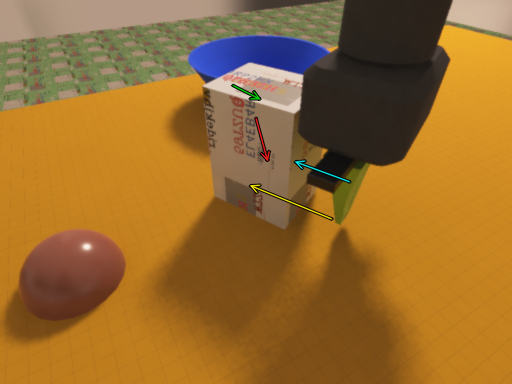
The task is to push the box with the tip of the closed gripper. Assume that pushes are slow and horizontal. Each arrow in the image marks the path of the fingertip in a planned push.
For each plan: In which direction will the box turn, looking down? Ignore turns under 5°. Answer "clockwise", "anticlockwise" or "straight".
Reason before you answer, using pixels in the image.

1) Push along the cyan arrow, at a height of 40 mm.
Center of mass: [266, 145]
Path: [349, 181] to [296, 162]
Looking along the push, its line passes 1 mm left of the center of mass.
That leaves almost no lever to turn it.
Answer: straight
